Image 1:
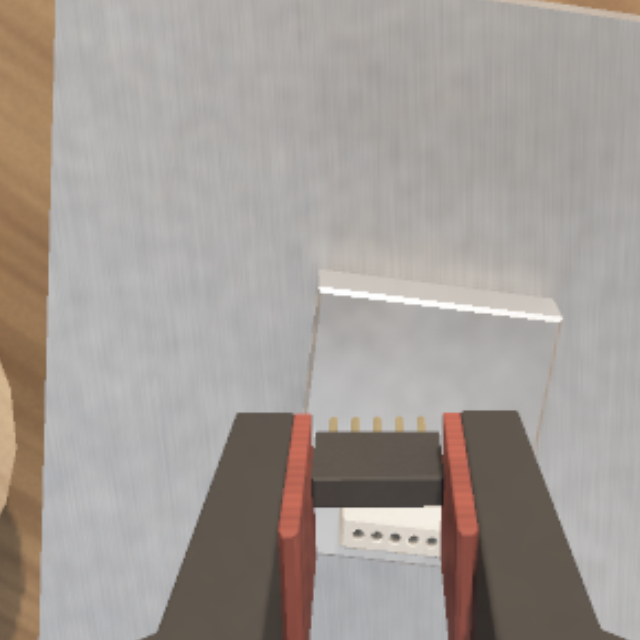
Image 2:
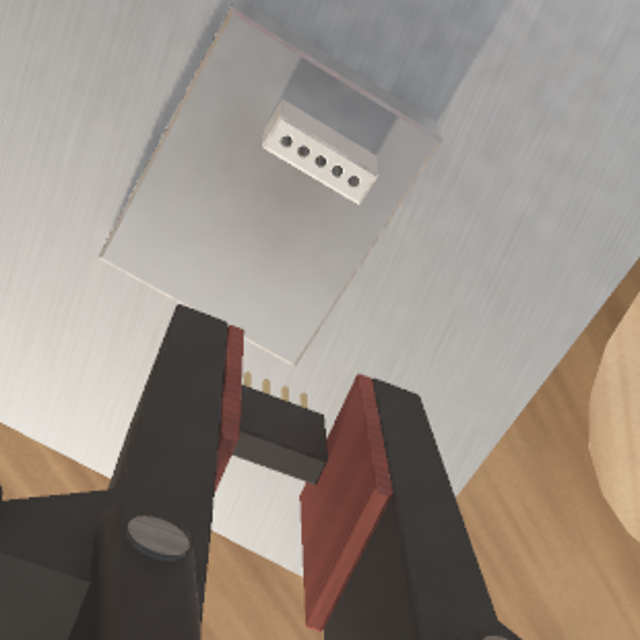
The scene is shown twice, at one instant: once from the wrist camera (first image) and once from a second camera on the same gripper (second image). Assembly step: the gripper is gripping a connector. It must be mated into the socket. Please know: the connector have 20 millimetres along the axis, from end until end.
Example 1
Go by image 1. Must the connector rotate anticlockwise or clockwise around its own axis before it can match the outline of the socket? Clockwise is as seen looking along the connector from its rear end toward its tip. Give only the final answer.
clockwise
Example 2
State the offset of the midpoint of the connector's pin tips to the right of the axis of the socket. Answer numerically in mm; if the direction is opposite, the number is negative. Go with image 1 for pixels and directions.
-1
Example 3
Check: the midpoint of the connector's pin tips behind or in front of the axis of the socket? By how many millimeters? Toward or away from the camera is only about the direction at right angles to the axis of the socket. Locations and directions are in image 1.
24 mm in front
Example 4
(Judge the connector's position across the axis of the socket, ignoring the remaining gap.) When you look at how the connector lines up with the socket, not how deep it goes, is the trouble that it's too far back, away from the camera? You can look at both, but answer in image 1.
No
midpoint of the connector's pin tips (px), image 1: (377, 420)
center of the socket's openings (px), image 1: (395, 538)
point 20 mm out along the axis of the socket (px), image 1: (401, 609)
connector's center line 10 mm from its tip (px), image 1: (377, 454)
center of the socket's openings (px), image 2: (320, 161)
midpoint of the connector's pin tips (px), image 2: (266, 382)
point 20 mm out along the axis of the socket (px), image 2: (321, 206)
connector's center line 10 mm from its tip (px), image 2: (266, 416)
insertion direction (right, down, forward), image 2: [0.03, -0.48, 0.88]
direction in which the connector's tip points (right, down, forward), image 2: [0.00, -0.47, 0.88]
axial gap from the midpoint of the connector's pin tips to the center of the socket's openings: 18 mm
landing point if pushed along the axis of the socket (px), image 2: (271, 329)
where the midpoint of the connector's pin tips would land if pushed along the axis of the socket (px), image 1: (373, 371)
